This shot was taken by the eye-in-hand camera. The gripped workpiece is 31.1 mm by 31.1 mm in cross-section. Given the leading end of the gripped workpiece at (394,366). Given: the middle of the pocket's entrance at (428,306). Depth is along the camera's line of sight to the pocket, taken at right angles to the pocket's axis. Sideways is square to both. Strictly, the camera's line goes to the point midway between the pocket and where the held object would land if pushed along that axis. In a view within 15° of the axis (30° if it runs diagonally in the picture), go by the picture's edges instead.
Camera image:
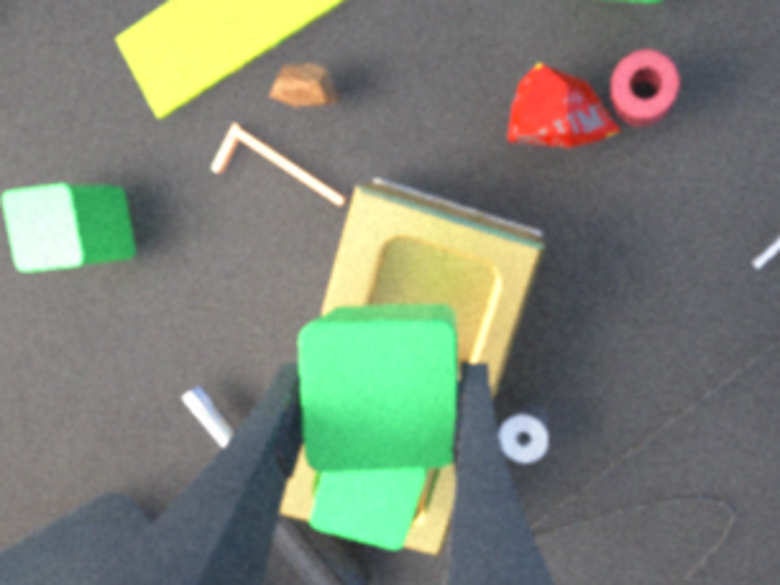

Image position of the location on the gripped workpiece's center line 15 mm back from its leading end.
(386,382)

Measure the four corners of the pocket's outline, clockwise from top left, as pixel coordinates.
(387,233), (502,269), (467,376), (356,343)

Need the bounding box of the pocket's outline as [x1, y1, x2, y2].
[356, 233, 502, 376]

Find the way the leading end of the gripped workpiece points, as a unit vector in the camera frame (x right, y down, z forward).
[-0.10, -0.10, 0.99]

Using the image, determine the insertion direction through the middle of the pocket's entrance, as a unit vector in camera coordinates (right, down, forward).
[-0.03, -0.20, 0.98]

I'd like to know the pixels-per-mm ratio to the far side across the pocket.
3.0

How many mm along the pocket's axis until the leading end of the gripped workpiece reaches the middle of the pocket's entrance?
Unclear from this far: probably 46 to 67 mm. A closer look would settle it.

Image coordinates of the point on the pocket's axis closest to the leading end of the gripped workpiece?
(405,353)

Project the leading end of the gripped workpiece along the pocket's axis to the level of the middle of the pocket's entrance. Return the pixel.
(419,316)

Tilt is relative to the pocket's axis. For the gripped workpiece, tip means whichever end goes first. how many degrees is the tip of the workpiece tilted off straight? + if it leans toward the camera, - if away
-7°

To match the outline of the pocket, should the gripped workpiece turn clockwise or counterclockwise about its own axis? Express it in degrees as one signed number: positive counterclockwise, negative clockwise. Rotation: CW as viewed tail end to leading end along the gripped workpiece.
-18

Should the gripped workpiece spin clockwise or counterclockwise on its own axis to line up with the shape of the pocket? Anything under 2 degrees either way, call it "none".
clockwise

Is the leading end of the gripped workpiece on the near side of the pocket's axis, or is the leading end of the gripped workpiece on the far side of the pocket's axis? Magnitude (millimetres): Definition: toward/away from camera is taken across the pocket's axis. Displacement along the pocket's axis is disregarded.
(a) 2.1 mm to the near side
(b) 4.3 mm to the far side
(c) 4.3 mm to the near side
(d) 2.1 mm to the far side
b

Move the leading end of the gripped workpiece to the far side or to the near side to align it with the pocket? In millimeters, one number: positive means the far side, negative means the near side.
-4.3
